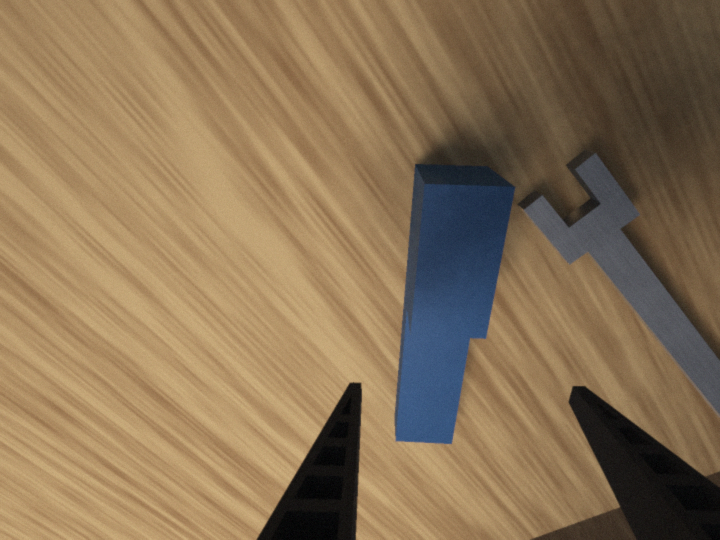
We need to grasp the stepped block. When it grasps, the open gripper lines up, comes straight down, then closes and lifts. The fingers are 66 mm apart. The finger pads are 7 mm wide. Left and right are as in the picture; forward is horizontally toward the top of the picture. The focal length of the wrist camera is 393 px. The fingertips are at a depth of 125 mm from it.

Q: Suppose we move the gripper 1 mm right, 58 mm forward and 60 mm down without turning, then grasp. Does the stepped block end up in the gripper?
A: Yes.

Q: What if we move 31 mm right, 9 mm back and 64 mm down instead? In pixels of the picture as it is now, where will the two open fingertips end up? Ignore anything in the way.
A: (431, 311) and (572, 312)

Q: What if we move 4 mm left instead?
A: (348, 390) and (556, 393)
